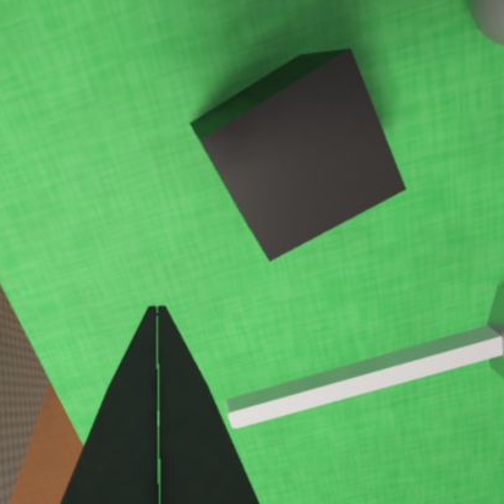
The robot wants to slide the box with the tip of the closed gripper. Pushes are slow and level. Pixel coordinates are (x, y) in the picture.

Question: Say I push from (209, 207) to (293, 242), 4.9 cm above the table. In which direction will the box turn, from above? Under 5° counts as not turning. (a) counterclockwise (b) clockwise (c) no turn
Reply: a
